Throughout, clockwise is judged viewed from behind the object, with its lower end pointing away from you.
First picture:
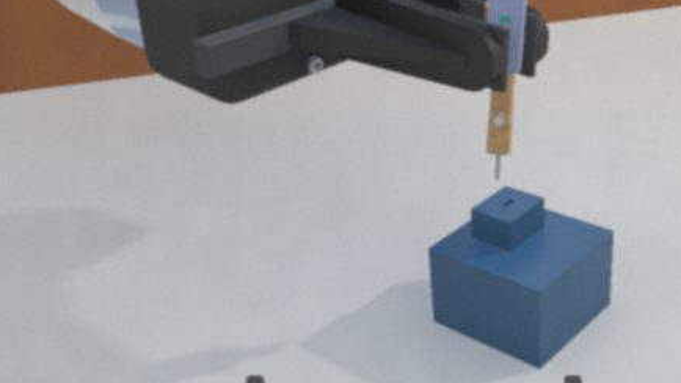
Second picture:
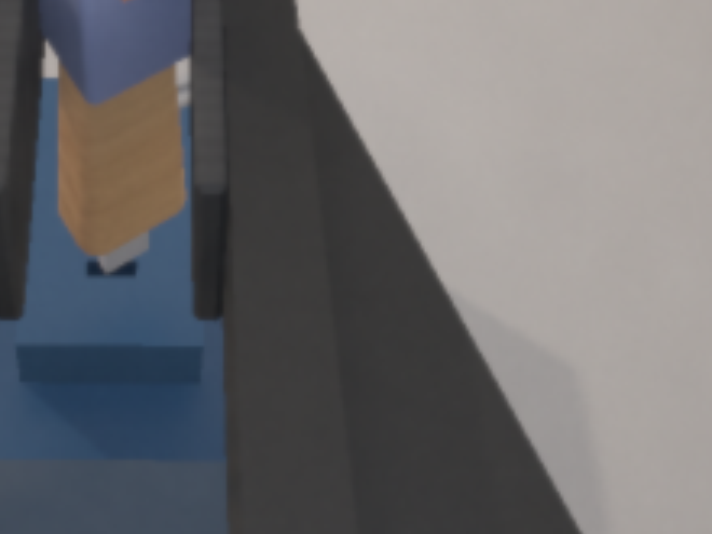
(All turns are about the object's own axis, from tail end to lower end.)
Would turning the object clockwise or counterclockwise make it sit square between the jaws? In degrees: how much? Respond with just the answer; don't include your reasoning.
Clockwise, 32°
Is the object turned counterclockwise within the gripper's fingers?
Yes
